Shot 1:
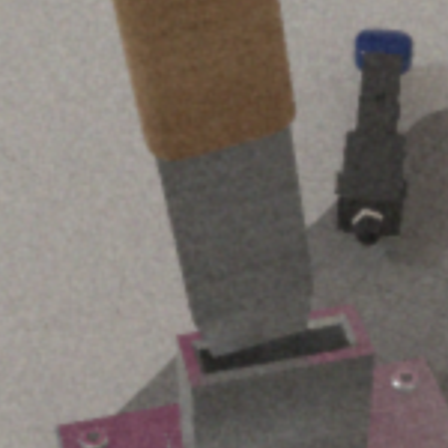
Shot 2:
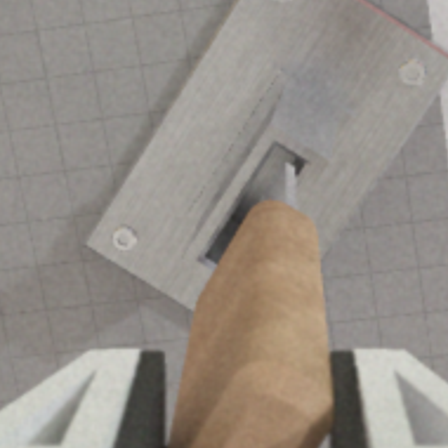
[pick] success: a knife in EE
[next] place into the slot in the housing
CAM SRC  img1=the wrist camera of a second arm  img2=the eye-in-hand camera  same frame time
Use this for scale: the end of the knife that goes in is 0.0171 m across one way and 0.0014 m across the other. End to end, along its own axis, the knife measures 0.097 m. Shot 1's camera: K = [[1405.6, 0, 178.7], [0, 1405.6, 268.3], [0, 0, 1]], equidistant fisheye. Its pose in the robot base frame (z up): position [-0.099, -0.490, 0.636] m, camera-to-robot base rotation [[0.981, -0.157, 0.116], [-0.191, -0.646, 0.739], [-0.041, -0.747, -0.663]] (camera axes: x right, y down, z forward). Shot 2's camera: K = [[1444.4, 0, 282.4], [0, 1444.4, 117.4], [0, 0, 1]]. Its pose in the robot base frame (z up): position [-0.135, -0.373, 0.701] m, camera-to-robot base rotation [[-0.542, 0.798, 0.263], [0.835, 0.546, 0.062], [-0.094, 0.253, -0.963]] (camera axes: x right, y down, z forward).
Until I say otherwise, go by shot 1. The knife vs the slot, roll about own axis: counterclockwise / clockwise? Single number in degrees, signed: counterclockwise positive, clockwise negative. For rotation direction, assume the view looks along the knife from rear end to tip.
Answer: 1.8
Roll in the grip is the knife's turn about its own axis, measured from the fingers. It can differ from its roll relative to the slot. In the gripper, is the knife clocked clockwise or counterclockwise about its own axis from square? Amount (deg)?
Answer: 30.4° clockwise
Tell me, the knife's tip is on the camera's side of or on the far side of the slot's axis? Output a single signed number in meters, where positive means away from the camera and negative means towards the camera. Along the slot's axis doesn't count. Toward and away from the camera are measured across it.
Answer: -0.0005
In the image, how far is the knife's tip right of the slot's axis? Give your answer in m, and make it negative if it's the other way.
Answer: -0.0021
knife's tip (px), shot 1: (259,341)
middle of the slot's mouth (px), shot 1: (275,344)
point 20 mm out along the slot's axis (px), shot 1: (275,233)
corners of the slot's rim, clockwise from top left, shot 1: (197,344), (341,318), (351,343), (206,370)
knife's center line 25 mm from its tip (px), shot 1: (233,201)
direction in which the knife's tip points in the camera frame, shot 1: [0.17, 0.74, 0.65]
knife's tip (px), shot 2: (260,203)
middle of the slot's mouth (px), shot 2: (253,212)
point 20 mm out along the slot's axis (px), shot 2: (236,259)
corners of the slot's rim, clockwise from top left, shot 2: (276,147), (305,165), (232,276), (203,258)
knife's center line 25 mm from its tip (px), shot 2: (257,246)
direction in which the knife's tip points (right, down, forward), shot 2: [0.00, -0.17, 0.99]
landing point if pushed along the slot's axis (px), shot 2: (261,201)
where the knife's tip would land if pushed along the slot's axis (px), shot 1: (259,346)
